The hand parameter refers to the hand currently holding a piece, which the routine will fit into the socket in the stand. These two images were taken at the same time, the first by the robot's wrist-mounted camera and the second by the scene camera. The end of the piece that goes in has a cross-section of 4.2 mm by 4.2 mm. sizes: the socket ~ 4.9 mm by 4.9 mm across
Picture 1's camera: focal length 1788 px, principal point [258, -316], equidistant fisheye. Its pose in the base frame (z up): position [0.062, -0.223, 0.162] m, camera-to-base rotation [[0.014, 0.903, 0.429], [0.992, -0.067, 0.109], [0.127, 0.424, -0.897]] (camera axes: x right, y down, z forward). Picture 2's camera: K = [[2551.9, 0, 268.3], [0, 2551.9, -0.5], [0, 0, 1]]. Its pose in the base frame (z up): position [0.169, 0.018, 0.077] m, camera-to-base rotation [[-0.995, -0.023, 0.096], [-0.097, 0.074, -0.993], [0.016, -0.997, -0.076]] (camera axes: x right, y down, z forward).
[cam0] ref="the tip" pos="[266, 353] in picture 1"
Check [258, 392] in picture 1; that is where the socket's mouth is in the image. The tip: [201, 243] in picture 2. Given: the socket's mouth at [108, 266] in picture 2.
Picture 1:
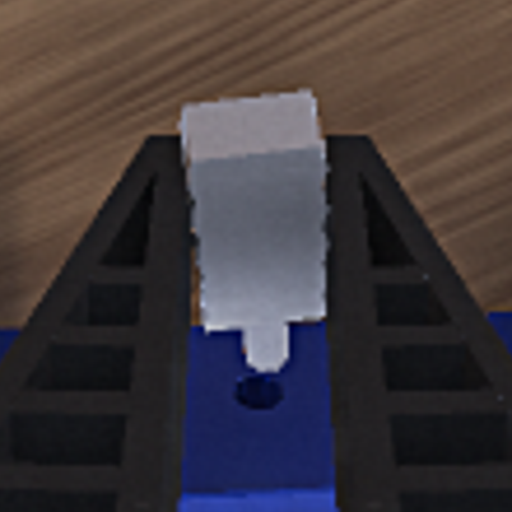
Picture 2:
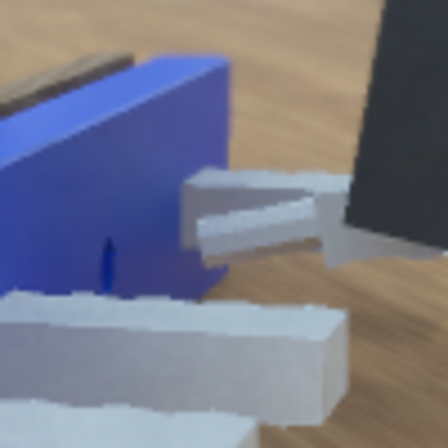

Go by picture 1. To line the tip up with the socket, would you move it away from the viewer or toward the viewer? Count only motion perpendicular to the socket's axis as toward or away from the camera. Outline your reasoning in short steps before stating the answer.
Picture 1: tip at [266, 353], socket at [258, 392]
Picture 2: tip at [201, 243], socket at [108, 266]
Let g be the gap along the axis, d the offset away from picture 1's camera, and s the offset to the right in picture 1
s ≈ 0.4 mm
In picture 1 it looks 4.1 mm out along the axis: 0.68 g + 0.73 d = 4.1
In picture 2 it looks 8.2 mm out along the axis: 0.97 g - 0.01 d - 0.24 s = 8.2
Solving: g = 8.5 mm, d = -2.3 mm
=> Away
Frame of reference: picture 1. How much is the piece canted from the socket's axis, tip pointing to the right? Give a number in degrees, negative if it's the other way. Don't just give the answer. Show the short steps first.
Tip at [266, 353]
30 mm back along its center line: [255, 179]
If it were straight, that would be at [293, 126]
The difference has a component of 32.0 px to the left
At about 11.21 px/mm, that's 32.0 / 11.21 = 2.9 mm
Its tail end leans asin(2.9 / 30) = 6° that way, so its tip points to the right
=> 6
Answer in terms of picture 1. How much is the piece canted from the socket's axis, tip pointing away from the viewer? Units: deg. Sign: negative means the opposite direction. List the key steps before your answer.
If it were straight, the piece would be seen about 44° from end-on
It's seen about 31° from end-on
Its tail end leans 44 - 31 = 13° toward the viewer, so its tip points away from the viewer
=> 13
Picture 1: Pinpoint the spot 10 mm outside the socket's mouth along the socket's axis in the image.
[265, 327]
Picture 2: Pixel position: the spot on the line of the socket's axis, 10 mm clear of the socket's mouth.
[216, 271]
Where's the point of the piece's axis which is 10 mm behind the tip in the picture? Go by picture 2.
[310, 223]
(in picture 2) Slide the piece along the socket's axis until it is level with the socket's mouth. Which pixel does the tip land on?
[108, 239]
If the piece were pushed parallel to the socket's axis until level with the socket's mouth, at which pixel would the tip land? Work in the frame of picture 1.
[260, 409]
